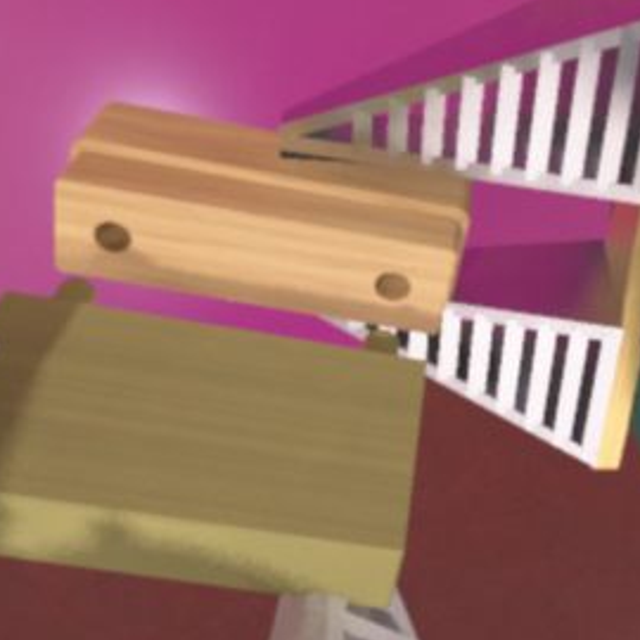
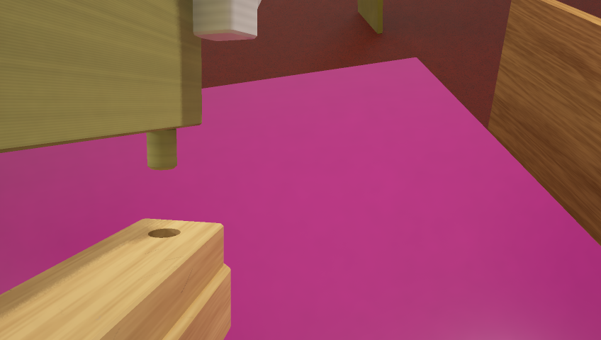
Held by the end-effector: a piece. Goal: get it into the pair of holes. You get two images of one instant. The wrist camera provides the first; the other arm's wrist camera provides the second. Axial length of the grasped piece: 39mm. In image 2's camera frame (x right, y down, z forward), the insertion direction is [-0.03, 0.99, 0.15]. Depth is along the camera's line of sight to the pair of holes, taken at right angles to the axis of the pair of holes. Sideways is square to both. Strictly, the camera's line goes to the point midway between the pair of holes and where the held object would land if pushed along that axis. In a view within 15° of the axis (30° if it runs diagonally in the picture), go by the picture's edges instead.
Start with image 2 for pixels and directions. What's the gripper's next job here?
It's lined up and straight, so guide it straight in.
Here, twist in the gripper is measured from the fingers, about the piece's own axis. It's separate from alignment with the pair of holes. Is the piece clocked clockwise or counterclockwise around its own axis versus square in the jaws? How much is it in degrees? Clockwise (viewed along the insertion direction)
22.1 degrees counterclockwise
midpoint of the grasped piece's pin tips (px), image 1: [233, 314]
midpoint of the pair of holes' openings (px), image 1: [254, 262]
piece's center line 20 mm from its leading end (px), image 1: [193, 417]
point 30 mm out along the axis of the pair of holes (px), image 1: [198, 402]
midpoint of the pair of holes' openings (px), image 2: [93, 280]
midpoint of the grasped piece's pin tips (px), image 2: [88, 193]
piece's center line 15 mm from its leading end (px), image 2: [82, 80]
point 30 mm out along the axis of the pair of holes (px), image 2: [82, 60]
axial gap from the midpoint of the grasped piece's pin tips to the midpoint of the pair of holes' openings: 12 mm
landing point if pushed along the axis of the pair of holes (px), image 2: [92, 280]
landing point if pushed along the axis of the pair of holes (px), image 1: [254, 262]
